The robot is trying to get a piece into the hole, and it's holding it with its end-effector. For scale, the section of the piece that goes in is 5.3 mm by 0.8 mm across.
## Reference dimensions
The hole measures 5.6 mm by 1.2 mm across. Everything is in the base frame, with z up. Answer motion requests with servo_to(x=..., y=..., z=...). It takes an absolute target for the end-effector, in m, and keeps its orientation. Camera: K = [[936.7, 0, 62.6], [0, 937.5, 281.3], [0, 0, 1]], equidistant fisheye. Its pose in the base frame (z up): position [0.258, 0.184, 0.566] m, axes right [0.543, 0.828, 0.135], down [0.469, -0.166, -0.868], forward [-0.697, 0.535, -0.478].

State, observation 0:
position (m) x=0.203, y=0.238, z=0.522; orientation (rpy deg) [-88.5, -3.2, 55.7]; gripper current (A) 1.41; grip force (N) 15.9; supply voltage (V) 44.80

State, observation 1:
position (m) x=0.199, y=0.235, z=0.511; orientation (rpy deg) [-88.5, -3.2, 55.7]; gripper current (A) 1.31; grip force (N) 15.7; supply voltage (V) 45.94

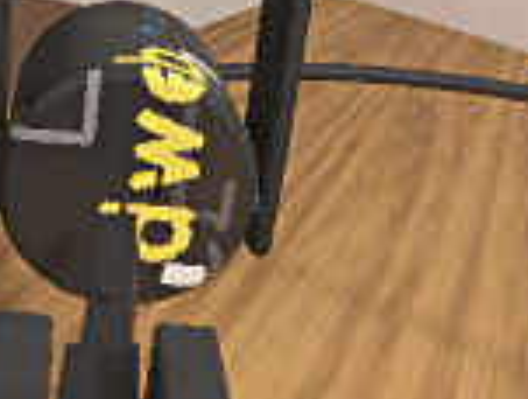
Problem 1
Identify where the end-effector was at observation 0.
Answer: x=0.203, y=0.238, z=0.522

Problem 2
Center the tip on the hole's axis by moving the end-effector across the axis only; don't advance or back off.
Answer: servo_to(x=0.202, y=0.239, z=0.513)

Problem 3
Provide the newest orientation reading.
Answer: [-88.5, -3.2, 55.7]

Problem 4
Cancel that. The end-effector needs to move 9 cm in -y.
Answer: servo_to(x=0.199, y=0.145, z=0.511)
